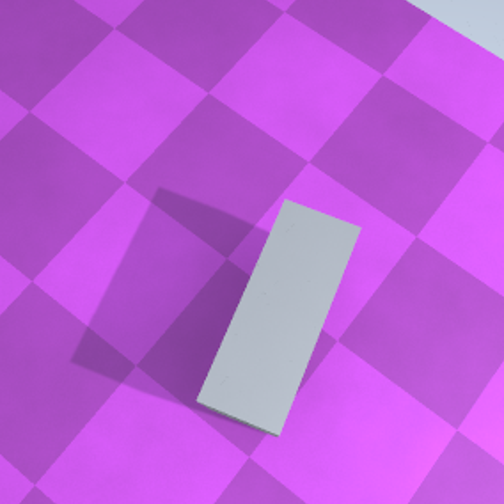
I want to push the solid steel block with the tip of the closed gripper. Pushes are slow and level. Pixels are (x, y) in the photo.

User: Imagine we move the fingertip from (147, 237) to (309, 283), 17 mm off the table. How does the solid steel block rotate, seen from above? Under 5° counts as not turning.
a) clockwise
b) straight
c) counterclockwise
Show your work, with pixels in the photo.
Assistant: In the photo, it goes mostly right.
The center of mass is at (280, 324).
The push's line passes above the center of mass.
Pushing right, above the center of mass, turns it clockwise.
Answer: a
